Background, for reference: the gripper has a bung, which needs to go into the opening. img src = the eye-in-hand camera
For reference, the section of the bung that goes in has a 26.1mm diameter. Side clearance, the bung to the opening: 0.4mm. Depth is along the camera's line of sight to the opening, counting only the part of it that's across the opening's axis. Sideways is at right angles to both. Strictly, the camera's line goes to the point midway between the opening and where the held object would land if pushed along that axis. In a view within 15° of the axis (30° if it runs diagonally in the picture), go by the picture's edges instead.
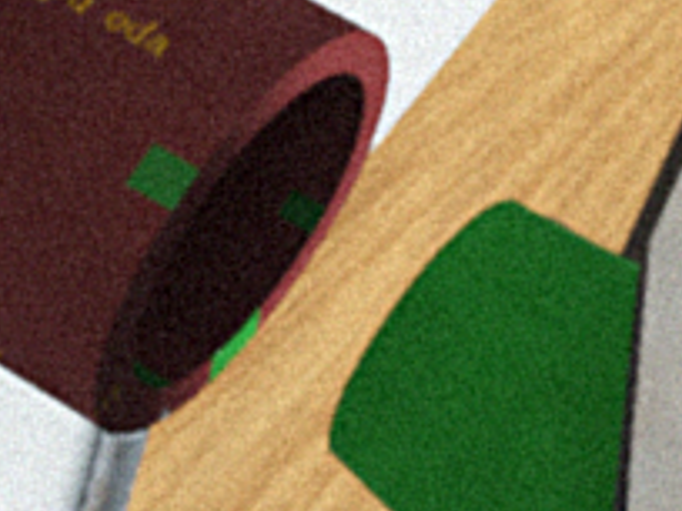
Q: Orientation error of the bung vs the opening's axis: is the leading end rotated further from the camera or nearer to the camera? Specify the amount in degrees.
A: 4° further
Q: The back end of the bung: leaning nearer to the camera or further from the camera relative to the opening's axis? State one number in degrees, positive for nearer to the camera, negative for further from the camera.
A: 4
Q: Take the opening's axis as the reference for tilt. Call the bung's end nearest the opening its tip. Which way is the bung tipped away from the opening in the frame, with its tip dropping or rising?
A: rising
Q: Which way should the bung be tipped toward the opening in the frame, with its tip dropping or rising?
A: dropping
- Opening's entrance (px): (260, 226)
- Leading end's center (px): (430, 324)
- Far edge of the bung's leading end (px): (460, 342)
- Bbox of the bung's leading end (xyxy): [327, 198, 520, 457]
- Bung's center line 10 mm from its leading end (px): (534, 398)
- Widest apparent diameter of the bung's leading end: 313 px
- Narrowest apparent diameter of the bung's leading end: 76 px
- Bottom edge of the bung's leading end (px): (336, 457)
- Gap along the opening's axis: 15.4 mm
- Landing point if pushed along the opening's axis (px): (265, 228)
